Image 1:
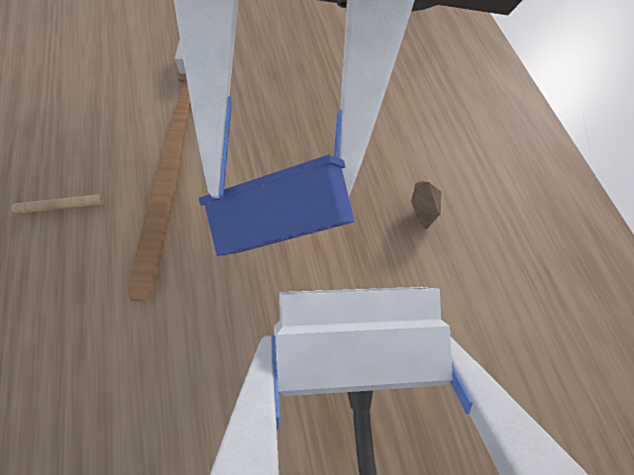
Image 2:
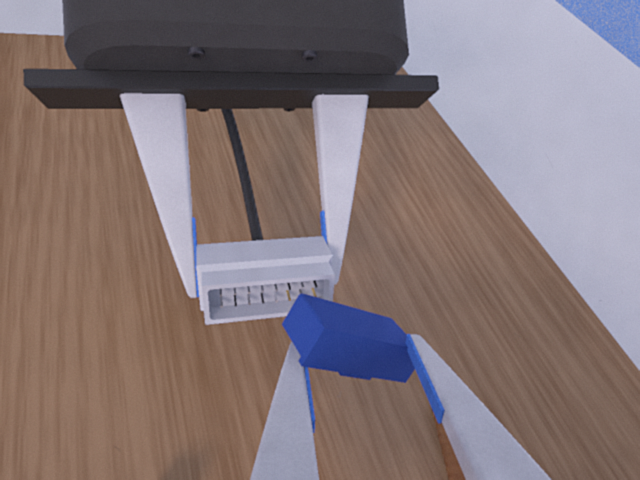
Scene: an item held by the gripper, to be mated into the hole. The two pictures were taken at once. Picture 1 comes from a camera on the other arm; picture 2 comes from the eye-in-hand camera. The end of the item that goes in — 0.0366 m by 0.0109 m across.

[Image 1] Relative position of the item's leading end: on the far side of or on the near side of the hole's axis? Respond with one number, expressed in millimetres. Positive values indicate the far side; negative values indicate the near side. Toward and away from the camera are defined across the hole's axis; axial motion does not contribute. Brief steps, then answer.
Image 1: leading end at (284, 239), hole at (356, 290)
Image 2: leading end at (340, 321), hole at (270, 299)
Let g be the gap along the axis, d the offset away from image 1's camera, and s the offset to the right in image 1
s ≈ -18.4 mm
In image 1 it looks 13.6 mm out along the axis: 1.0 g + 0.05 d = 13.6
In image 2 it looks 10.8 mm out along the axis: 0.6 g + 0.76 d - 0.24 s = 10.8
Solving: g = 13.7 mm, d = -2.4 mm
So: -2.4
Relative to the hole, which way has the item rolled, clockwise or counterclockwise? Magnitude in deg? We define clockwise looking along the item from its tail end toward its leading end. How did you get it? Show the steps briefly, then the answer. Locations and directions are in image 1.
Across its leading end, its midline runs from (226, 255) to (349, 222)
Matched to the hole, that would run from (214, 256) to (351, 223)
So it's rolled about 30° clockwise
So: Clockwise, 30°
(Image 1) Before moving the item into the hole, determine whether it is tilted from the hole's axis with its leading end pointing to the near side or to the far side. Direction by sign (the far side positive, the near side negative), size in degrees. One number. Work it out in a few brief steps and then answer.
If it were straight, the item would be seen about 94° from end-on
It's seen about 93° from end-on
Its tail end leans 94 - 93 = 1° to the near side, so its leading end points to the far side
So: 1
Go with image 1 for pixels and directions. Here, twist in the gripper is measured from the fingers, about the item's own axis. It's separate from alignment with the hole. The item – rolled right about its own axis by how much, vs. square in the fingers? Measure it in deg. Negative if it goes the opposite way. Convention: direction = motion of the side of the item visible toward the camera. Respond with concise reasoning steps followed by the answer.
Across its leading end, its midline runs from (226, 255) to (349, 222)
Square in the fingers, that would run from (214, 256) to (351, 223)
So it's rolled about 29° left
So: -29
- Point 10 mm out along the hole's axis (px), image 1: (354, 252)
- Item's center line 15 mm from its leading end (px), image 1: (271, 184)
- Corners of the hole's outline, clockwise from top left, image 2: (207, 289), (329, 278), (327, 308), (209, 320)
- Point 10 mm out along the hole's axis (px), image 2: (275, 319)
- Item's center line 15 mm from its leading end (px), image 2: (366, 355)
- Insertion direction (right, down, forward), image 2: [-0.23, -0.47, 0.85]
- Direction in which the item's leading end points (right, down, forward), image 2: [-0.42, -0.45, 0.79]
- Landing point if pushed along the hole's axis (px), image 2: (329, 293)
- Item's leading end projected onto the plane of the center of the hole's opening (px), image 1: (285, 293)
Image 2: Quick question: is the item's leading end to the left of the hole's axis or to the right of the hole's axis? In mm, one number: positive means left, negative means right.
-17.8
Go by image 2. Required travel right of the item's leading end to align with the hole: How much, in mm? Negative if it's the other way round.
-17.8
